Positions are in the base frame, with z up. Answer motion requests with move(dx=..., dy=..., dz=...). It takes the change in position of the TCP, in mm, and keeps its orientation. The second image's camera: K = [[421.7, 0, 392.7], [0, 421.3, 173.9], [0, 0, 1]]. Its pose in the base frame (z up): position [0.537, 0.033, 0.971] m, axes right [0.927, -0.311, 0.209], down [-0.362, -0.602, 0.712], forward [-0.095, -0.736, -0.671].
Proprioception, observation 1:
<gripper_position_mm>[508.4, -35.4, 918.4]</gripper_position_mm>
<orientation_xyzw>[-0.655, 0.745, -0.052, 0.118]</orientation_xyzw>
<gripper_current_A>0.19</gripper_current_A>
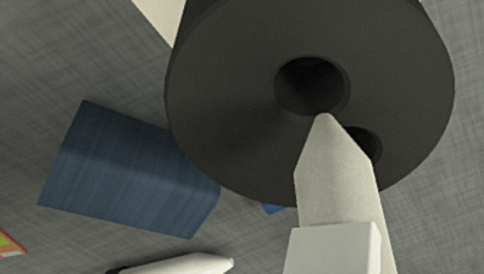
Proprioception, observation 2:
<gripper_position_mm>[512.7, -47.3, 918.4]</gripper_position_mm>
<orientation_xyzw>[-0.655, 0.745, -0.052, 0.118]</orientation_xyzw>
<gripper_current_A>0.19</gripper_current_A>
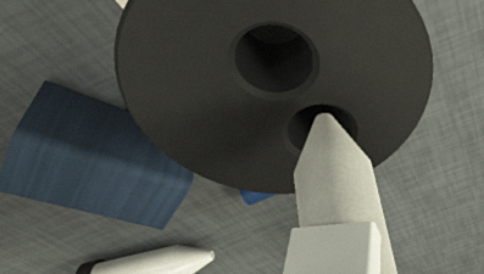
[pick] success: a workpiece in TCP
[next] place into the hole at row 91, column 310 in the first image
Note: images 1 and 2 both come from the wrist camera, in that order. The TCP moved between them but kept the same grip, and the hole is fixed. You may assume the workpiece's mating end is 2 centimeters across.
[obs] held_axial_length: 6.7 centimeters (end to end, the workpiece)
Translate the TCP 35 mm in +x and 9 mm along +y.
move(dx=35.0, dy=9.0, dz=0.0)
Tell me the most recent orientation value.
[-0.655, 0.745, -0.052, 0.118]
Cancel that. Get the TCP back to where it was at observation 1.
move(dx=-4.3, dy=11.9, dz=0.0)
